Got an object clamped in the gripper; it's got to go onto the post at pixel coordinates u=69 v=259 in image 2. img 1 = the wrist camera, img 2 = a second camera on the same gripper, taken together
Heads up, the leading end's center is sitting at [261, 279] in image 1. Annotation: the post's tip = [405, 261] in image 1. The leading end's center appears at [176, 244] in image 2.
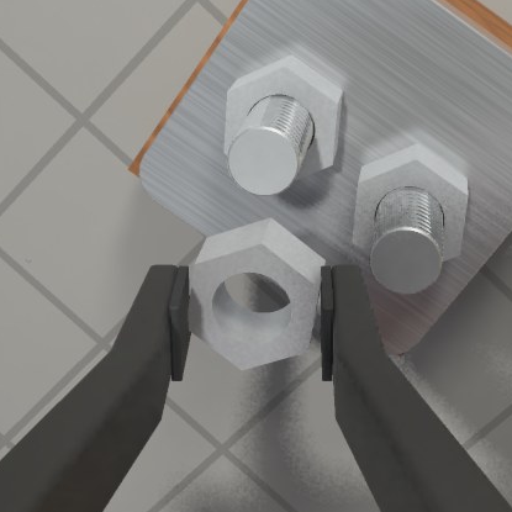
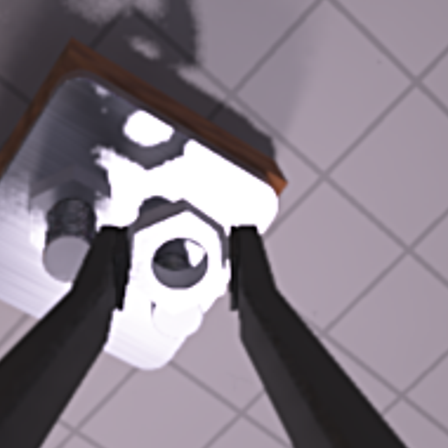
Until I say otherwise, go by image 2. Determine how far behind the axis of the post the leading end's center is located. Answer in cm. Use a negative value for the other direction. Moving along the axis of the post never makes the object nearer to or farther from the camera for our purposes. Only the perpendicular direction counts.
-0.3

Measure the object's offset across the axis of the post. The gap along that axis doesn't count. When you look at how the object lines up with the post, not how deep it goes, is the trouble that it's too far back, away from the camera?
No

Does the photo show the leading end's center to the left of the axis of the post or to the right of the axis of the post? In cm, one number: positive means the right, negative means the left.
2.3

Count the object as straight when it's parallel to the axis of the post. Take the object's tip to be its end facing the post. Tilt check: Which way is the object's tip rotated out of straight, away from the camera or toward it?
The tip is rotated 3.2° away from the camera.

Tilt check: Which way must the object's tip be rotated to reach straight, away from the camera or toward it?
The tip must be rotated 3.2° toward the camera.
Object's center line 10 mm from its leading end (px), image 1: [251, 308]
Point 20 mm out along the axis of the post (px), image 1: [401, 314]
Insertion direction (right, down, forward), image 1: [0.12, -0.32, 0.94]
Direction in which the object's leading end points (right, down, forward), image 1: [0.11, -0.37, 0.92]
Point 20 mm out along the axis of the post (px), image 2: [65, 306]
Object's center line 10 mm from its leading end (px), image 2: [180, 263]
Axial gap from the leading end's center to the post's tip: 0.2 cm
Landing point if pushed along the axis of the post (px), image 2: [175, 239]
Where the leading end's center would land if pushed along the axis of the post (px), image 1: [263, 273]
